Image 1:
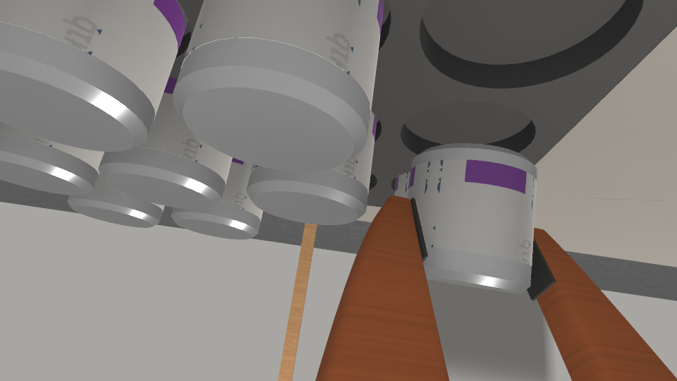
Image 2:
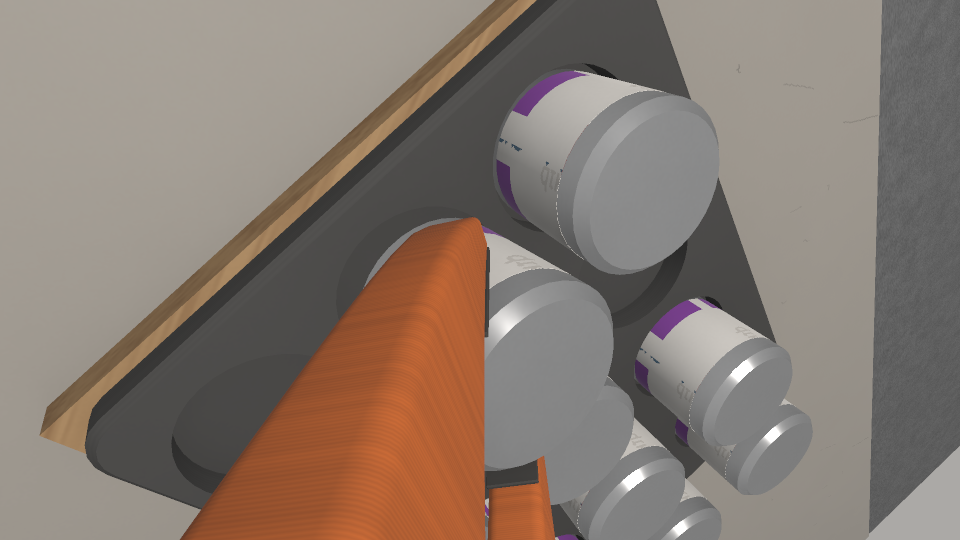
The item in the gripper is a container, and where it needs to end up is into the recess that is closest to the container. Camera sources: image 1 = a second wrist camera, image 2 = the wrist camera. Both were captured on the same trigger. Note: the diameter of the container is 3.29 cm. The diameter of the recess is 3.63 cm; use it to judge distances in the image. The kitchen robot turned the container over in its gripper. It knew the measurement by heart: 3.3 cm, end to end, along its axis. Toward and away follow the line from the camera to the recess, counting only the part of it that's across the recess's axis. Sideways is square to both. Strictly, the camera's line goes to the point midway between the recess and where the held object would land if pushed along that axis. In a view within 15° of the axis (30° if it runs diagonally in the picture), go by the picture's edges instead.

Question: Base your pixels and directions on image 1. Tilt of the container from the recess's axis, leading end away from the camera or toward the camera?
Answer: Toward

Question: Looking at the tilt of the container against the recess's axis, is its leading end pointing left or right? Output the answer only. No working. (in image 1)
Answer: Right

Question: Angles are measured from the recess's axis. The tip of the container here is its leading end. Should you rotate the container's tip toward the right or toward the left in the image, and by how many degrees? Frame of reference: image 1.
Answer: Toward the left, 4°

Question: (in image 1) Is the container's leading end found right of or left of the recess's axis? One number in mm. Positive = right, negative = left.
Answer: +2.1

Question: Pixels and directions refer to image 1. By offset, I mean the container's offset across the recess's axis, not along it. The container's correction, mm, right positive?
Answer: -2.1 mm

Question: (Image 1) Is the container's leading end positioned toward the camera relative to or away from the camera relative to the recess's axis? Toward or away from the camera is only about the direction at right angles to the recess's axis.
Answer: Away

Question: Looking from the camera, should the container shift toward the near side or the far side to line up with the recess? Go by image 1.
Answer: Near side
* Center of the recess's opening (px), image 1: [464, 137]
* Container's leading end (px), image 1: [471, 162]
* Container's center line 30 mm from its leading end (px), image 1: [461, 270]
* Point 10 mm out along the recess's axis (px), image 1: [463, 169]
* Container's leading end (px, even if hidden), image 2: [433, 295]
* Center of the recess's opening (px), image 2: [423, 288]
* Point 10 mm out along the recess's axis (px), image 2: [442, 312]
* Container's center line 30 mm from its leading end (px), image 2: [530, 374]
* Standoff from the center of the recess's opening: 7.2 mm
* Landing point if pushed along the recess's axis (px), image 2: [420, 278]
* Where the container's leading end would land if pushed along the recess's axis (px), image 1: [472, 139]
